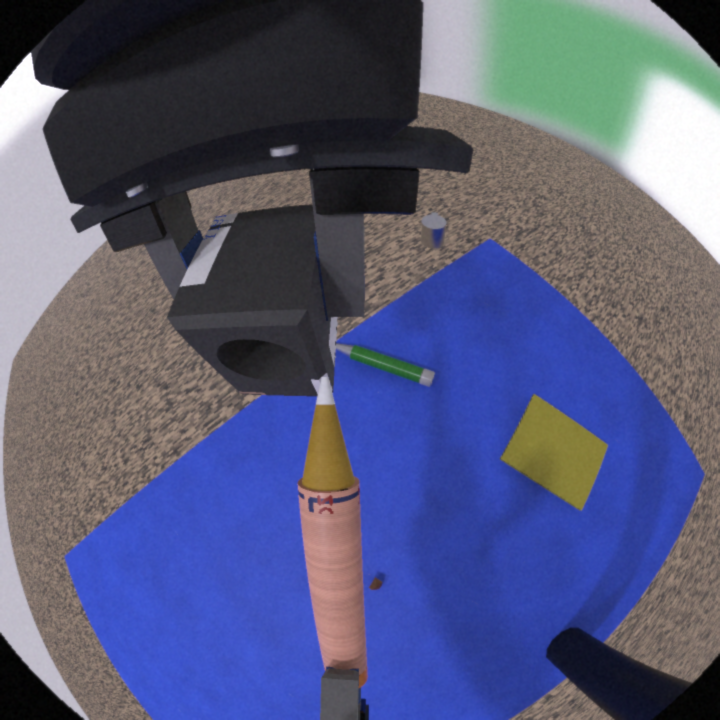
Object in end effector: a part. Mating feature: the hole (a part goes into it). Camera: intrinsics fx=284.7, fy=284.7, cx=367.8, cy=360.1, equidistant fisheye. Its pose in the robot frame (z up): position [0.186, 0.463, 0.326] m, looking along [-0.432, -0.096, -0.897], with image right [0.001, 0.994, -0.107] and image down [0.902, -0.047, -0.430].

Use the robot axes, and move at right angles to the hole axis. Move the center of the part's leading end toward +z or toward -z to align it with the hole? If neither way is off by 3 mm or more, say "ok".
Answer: +z

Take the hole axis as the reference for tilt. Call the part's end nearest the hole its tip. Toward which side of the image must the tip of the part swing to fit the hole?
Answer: Right

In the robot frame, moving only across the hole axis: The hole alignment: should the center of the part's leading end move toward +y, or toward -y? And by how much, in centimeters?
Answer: 1.7 cm -y

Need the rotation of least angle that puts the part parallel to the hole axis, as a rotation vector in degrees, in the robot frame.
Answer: [0, -22, 1]

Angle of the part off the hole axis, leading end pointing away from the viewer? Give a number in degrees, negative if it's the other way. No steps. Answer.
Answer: -20

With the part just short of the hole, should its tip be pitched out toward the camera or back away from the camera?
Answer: Back away from the camera

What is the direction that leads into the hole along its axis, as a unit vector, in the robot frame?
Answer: [-1.00, 0.00, -0.01]

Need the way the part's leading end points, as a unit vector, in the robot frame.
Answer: [-0.93, 0.02, 0.36]
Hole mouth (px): (260, 362)
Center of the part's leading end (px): (324, 376)
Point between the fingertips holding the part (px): (345, 660)
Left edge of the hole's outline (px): (217, 356)
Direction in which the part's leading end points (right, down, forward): [-0.02, -1.00, 0.08]
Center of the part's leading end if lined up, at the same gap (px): (259, 368)
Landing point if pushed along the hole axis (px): (325, 370)
